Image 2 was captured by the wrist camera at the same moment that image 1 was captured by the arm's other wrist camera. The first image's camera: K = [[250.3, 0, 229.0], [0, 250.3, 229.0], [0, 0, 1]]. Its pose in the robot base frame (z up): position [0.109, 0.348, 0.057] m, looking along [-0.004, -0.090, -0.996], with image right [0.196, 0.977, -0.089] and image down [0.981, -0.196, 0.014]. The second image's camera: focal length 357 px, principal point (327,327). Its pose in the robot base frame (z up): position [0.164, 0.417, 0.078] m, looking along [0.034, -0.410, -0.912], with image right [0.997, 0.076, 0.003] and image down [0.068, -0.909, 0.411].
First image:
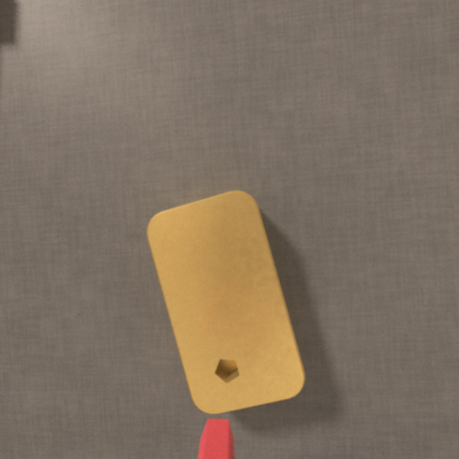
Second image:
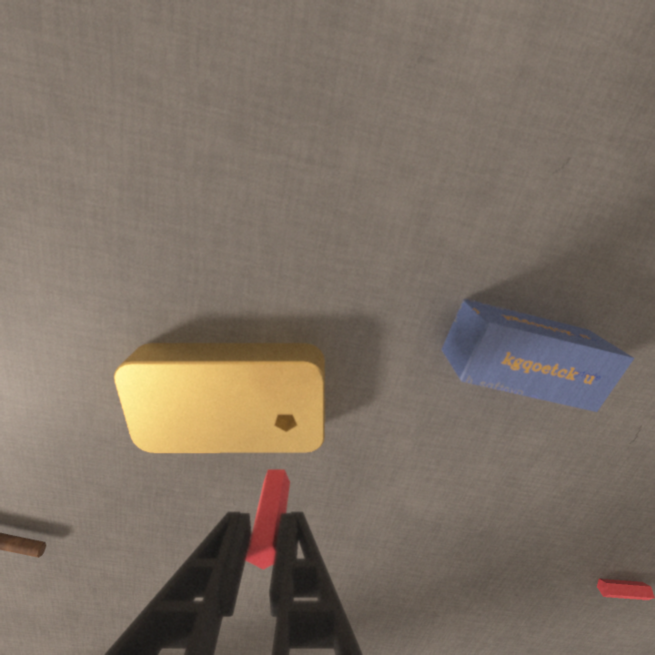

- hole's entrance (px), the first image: (227,370)
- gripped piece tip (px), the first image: (217,433)
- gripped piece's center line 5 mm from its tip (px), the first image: (216,451)
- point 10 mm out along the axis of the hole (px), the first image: (224,389)
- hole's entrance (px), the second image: (285,422)
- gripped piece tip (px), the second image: (276,478)
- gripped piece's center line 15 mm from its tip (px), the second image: (269,519)
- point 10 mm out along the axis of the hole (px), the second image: (282,441)
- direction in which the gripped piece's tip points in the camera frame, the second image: [0.00, -0.32, 0.95]
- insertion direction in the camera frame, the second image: [0.00, -0.41, 0.91]
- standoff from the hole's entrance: 26.4 mm
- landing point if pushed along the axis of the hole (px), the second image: (285,421)
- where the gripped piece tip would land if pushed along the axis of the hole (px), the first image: (228,370)

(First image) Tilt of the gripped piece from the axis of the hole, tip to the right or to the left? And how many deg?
5° left

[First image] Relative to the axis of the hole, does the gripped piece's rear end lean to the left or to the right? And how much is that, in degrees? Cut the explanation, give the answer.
5° right

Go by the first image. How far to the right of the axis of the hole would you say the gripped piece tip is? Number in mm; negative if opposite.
0.3

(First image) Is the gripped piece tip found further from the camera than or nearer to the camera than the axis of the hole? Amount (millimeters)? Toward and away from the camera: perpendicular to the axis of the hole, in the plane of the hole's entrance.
0.1 mm nearer
